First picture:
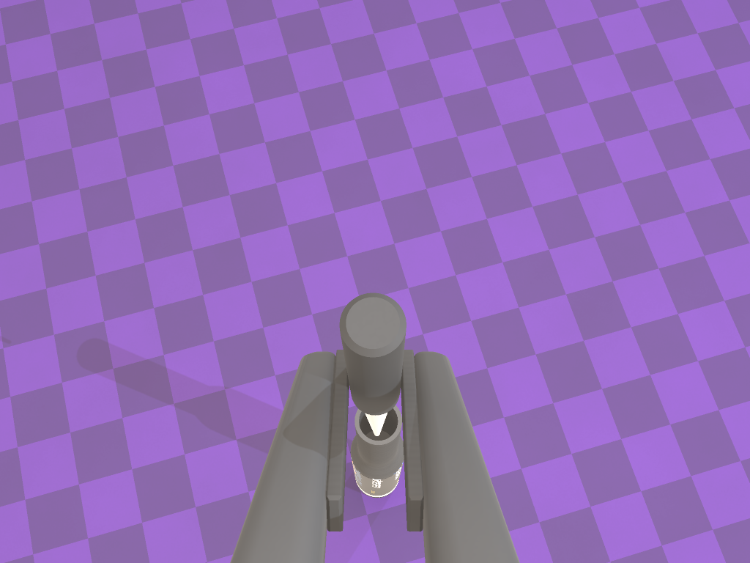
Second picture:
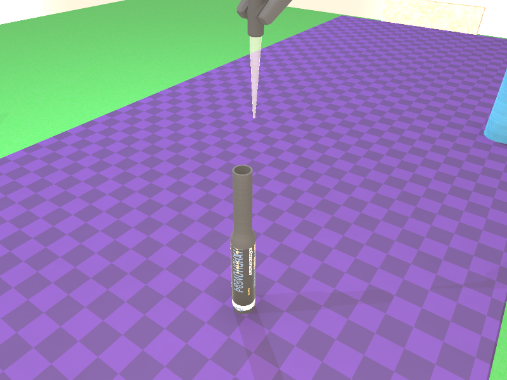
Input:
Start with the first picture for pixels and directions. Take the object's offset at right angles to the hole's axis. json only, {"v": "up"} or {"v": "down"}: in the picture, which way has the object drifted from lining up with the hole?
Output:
{"v": "down"}
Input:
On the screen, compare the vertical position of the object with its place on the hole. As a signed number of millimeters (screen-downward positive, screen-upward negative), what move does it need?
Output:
-10.0 mm
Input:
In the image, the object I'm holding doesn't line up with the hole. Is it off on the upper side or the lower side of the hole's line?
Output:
lower
